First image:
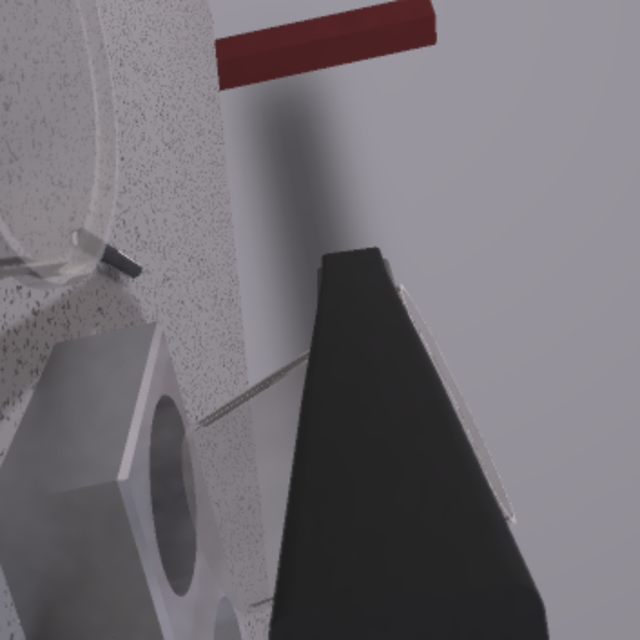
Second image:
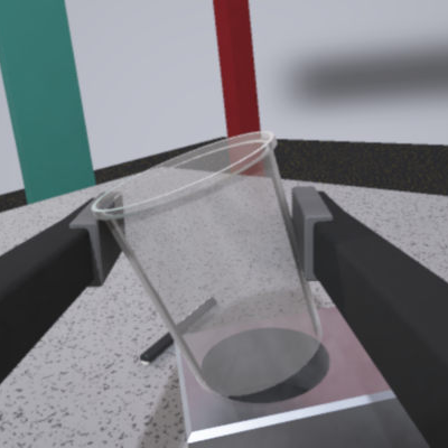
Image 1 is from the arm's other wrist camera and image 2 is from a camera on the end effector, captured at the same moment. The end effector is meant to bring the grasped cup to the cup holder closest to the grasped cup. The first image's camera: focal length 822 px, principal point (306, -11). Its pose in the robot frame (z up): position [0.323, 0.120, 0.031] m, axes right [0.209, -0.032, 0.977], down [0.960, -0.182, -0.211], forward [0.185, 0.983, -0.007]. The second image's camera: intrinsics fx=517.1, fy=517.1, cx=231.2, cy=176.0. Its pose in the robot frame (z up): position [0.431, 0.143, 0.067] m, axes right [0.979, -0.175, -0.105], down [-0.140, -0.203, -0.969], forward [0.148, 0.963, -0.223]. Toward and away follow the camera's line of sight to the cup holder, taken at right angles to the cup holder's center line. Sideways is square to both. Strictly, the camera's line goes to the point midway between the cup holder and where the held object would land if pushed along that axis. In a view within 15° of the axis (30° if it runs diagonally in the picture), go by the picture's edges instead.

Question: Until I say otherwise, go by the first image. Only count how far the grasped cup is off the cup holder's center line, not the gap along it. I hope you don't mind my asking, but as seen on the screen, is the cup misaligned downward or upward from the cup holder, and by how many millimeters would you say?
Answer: Downward, 6.1 mm
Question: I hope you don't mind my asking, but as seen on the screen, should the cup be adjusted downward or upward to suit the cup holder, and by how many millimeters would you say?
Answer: Upward, 6.1 mm
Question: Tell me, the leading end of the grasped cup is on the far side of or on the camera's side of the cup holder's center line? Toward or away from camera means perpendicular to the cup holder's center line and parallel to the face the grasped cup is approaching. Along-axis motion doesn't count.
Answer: camera's side
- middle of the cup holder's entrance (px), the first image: (174, 490)
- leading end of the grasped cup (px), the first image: (224, 513)
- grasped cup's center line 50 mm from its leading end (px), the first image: (443, 401)
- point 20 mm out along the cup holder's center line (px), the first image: (263, 471)
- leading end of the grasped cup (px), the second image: (258, 349)
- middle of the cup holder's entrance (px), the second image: (264, 361)
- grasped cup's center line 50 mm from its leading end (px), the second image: (187, 178)
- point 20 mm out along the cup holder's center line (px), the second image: (258, 299)
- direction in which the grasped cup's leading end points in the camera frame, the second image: [0.36, 0.91, 0.21]
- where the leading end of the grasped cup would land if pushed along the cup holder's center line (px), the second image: (262, 391)
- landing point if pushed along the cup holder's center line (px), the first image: (161, 526)
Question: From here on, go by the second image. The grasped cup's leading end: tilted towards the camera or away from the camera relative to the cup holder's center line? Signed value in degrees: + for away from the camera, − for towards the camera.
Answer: 0
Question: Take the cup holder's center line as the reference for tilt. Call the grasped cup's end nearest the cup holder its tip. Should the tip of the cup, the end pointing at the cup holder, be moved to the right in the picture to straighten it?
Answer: No
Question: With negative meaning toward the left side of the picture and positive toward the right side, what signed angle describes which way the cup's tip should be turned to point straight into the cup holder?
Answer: -15°
